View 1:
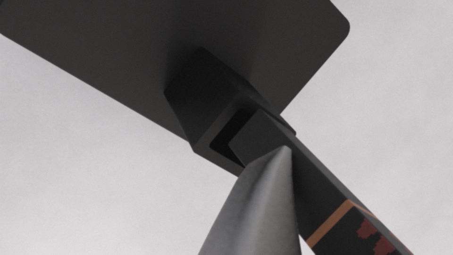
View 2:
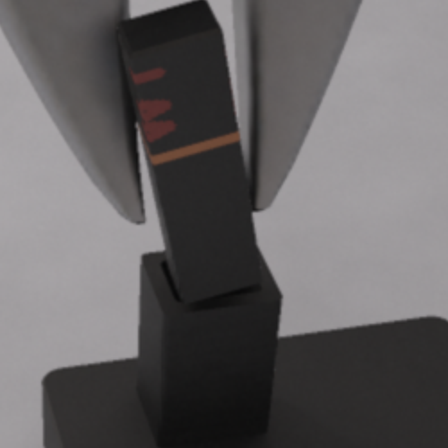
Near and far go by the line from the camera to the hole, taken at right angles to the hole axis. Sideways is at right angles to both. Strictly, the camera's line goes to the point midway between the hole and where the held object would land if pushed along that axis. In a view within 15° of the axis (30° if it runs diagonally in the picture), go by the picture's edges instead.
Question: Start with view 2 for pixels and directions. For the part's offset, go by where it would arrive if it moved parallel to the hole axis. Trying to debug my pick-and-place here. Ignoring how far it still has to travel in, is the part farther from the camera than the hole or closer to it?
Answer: Closer
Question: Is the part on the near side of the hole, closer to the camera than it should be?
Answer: Yes
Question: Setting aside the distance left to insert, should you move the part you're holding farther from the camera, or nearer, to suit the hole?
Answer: Farther
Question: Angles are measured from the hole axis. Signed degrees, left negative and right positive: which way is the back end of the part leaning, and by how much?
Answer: -11°
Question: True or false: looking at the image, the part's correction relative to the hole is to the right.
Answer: False
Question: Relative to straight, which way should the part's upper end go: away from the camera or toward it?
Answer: Its upper end should go away from the camera.
